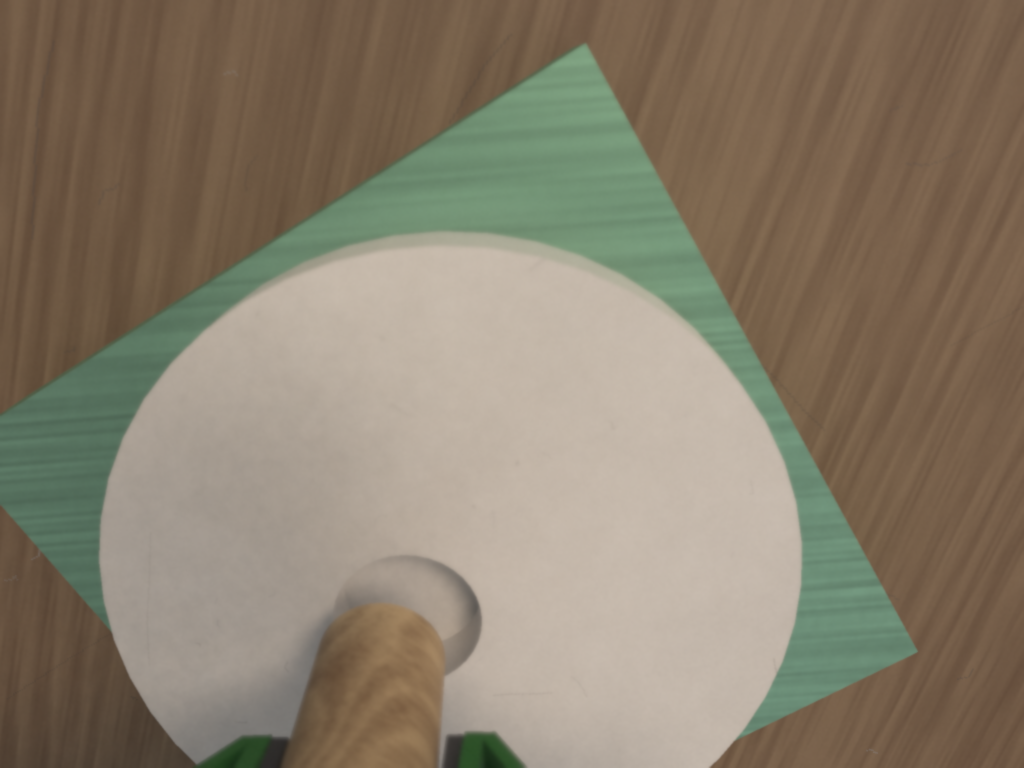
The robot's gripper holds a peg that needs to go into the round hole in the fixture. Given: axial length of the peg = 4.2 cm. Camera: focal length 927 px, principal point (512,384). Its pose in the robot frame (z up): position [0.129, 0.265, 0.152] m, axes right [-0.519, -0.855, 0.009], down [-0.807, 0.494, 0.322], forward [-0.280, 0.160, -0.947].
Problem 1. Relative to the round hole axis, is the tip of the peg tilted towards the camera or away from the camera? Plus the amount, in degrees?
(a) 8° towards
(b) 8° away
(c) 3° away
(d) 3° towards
c
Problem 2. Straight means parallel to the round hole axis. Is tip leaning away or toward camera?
away
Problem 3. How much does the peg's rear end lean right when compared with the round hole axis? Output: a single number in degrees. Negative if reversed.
1
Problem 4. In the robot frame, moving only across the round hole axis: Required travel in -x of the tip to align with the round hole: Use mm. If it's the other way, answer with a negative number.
0
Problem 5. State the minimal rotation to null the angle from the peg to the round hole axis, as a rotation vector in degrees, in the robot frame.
[-3, -2, 0]
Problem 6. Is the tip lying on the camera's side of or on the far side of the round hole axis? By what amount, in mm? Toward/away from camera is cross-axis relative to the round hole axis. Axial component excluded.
Far side, 2 mm
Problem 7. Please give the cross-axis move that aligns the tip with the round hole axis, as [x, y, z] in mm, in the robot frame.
[-0.3, -3.3, 0.0]
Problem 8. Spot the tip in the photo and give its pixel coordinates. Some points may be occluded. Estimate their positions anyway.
(382,656)
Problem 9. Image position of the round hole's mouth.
(407,621)
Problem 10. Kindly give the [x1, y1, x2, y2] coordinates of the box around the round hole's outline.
[332, 555, 481, 683]
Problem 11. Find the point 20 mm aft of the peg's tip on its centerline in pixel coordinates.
(365,748)
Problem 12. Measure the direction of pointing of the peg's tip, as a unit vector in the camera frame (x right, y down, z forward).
[-0.03, -0.27, 0.96]
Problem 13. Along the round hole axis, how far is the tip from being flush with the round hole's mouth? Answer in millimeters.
7 mm
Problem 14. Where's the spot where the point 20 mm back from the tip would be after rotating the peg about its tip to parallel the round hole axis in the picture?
(361,755)
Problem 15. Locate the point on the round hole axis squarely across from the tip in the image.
(402,648)
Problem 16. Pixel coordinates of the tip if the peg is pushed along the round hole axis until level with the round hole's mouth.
(387,629)
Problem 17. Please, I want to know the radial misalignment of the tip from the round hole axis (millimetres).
3 mm
